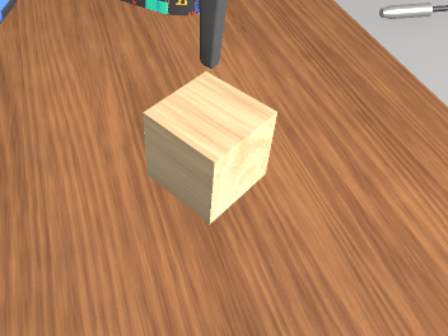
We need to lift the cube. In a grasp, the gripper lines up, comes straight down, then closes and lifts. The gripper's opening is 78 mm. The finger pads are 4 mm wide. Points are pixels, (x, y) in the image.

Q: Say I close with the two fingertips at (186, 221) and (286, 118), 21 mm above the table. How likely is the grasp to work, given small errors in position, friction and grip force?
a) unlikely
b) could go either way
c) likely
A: c
